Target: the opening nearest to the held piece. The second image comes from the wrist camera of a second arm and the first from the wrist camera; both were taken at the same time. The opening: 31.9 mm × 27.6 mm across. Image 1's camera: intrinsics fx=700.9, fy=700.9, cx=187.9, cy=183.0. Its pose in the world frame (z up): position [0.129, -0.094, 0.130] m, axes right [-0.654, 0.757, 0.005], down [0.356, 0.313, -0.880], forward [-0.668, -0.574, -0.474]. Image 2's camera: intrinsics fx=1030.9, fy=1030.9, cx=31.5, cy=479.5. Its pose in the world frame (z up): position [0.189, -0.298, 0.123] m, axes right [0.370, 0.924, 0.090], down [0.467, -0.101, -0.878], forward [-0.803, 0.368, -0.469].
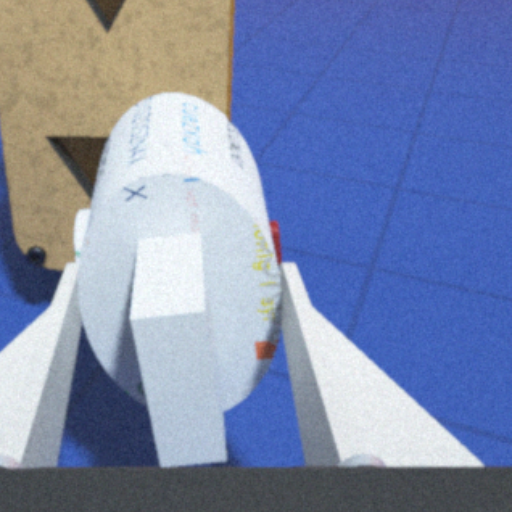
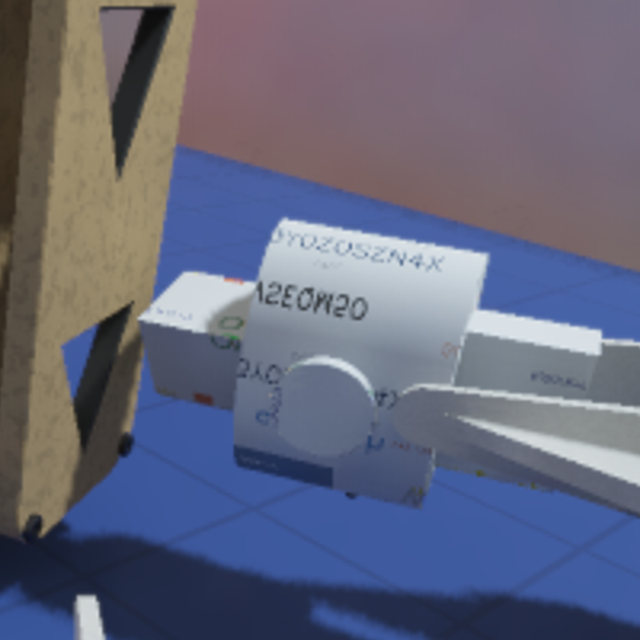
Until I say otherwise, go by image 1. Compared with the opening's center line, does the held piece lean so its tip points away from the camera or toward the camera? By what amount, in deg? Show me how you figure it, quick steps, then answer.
Tip at (181, 165)
50 mm back along its center line: (181, 282)
If it were straight, that would be at (176, 291)
The difference has a component of 9.6 px toward the camera
At about 4.57 px/mm, that's 9.6 / 4.57 = 2.1 mm
Its back end leans asin(2.1 / 50) = 2° that way, so its tip points away from the camera
So: away, 2°
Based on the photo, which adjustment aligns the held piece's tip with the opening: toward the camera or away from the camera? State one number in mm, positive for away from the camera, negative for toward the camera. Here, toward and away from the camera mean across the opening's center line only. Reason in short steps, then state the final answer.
Image 1: tip at (181, 165), opening at (114, 171)
Image 2: tip at (159, 328), opening at (94, 368)
Let g be the gap along the axis, d the offset away from image 1's camera, and s the offset to the right in image 1
s ≈ 16.2 mm
In image 1 it looks -5.1 mm out along the axis: 0.47 g + 0.88 d - 0.08 s = -5.1
In image 2 it looks 10.5 mm out along the axis: 0.94 g + 0.09 d + 0.34 s = 10.5
Solving: g = 6.0 mm, d = -7.5 mm
So: +7.5
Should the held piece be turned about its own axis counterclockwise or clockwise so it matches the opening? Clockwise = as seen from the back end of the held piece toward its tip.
clockwise
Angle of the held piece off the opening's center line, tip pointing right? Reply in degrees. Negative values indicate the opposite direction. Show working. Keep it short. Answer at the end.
Tip at (181, 165)
50 mm back along its center line: (181, 282)
If it were straight, that would be at (176, 291)
The difference has a component of 3.5 px right
At about 5.6 px/mm, that's 3.5 / 5.6 = 0.6 mm
Its back end leans asin(0.6 / 50) = 1° that way, so its tip points left
So: -1
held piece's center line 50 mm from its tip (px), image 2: (411, 380)
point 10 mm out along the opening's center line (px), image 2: (141, 381)
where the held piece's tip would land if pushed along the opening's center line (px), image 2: (131, 321)
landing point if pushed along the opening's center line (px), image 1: (181, 154)
